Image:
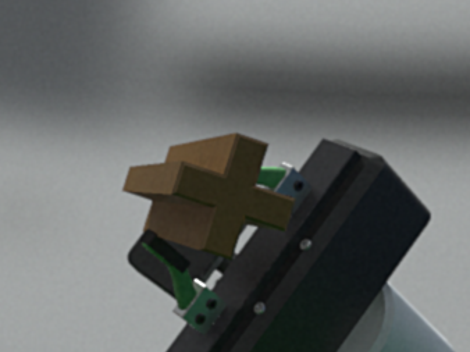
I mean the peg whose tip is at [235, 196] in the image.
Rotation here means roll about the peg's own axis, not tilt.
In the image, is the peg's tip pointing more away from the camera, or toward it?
Toward

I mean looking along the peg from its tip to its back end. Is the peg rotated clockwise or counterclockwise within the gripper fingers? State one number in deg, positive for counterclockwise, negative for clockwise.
19

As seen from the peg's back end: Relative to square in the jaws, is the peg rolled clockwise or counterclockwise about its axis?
Clockwise

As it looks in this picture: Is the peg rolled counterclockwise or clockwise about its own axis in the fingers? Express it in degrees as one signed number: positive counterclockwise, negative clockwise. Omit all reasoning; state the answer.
19

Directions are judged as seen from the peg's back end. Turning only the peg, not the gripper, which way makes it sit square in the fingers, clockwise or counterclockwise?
Counterclockwise
